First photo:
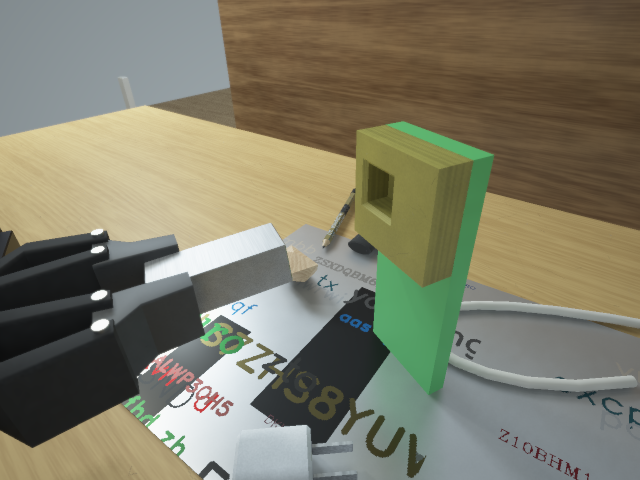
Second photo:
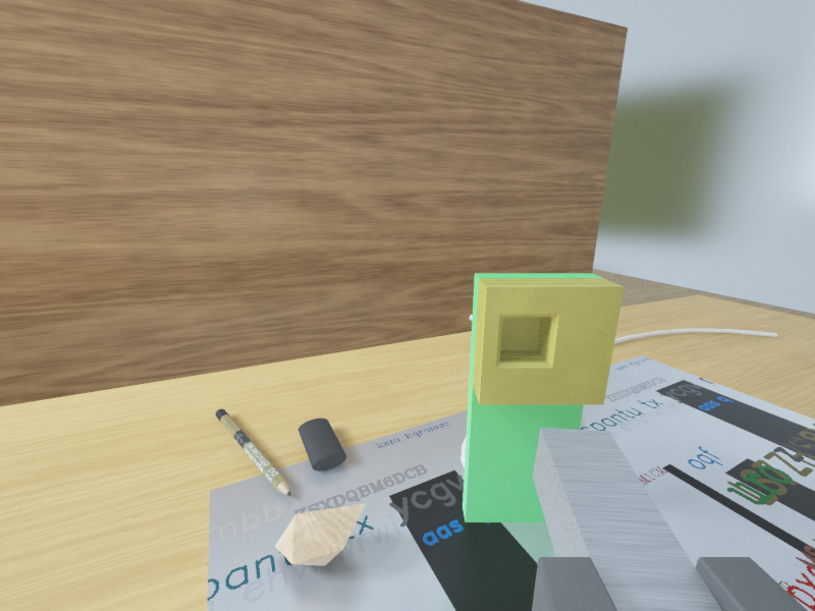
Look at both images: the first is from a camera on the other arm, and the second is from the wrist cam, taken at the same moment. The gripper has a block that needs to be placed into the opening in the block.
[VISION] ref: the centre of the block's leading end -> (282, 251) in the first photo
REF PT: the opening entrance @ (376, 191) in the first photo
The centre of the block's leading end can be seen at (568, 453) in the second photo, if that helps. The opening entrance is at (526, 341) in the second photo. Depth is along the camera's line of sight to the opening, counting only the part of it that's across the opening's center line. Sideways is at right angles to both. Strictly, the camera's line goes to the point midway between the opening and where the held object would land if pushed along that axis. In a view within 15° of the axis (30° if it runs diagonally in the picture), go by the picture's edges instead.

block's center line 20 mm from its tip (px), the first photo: (236, 266)
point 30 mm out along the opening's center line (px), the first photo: (315, 207)
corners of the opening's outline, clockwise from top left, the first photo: (365, 163), (391, 178), (388, 220), (363, 202)
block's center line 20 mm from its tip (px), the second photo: (596, 515)
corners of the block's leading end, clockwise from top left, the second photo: (541, 427), (606, 431), (594, 478), (533, 474)
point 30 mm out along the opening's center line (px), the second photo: (555, 376)
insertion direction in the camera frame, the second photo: [0.00, -0.28, 0.96]
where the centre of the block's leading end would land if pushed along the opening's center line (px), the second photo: (521, 378)
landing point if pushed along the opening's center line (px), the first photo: (374, 223)
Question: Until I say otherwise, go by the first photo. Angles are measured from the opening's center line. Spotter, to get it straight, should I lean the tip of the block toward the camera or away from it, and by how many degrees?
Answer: Away from the camera, 7°
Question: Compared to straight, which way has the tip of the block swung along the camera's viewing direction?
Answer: Toward the camera
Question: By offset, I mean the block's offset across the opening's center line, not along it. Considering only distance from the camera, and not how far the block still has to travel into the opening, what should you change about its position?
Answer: Move it closer to the camera
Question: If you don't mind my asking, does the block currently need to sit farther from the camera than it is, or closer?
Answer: closer
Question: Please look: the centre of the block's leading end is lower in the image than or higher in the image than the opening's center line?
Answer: lower
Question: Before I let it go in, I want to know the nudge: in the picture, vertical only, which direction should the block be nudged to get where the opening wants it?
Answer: Up
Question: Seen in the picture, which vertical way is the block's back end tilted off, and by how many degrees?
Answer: Down, 2°
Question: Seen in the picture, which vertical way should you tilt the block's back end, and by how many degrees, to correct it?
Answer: Up, 2°
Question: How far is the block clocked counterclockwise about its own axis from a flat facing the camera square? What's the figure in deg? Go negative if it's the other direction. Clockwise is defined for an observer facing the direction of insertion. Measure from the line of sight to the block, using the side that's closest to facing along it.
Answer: -36
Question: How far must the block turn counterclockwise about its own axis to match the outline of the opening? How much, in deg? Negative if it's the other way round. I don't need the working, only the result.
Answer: 0
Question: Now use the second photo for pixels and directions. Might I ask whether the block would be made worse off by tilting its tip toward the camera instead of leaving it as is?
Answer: Yes
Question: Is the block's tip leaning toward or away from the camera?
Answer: It's leaning toward the camera.
